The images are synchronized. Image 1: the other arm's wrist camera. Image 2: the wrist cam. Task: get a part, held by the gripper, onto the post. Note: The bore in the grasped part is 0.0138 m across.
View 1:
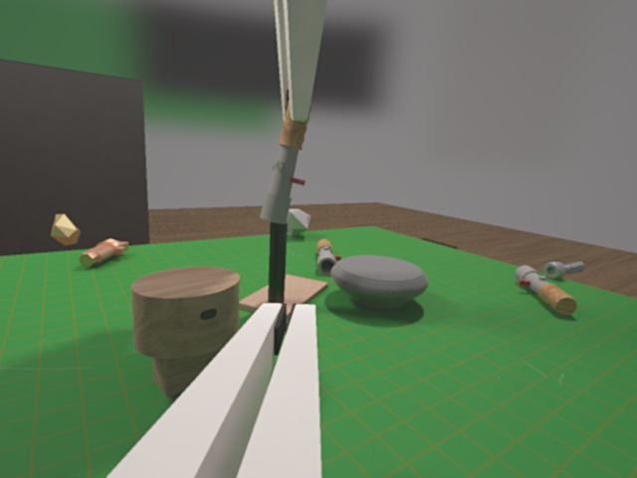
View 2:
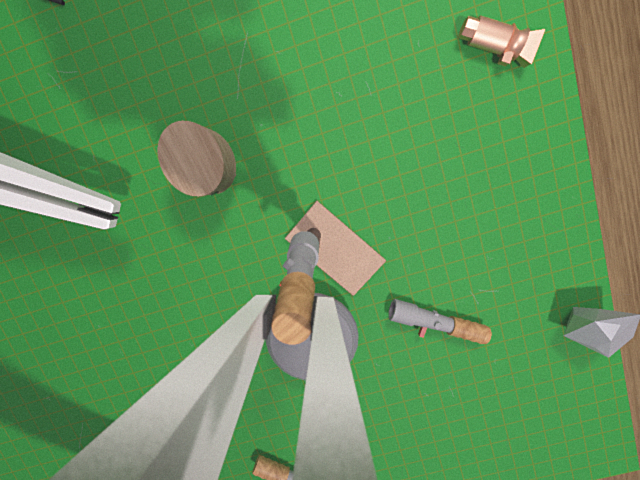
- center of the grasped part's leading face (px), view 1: (272, 220)
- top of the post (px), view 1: (278, 222)
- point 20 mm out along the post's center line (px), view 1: (279, 196)
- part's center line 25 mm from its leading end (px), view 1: (280, 187)
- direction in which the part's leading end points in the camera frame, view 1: [-0.25, 0.96, 0.15]
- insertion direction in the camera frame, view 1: [-0.06, 0.97, 0.22]
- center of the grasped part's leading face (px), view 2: (304, 244)
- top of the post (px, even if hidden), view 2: (308, 251)
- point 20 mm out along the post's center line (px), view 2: (306, 258)
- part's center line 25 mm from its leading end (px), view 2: (302, 261)
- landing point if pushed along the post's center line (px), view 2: (304, 243)
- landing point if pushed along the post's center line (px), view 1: (272, 223)

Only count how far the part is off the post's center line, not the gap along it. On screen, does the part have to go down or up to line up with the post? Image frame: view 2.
Down

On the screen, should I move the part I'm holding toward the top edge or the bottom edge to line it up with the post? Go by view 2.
bottom

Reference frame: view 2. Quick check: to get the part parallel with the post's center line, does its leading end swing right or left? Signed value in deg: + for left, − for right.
-0.7

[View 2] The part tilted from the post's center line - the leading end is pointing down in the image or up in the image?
up
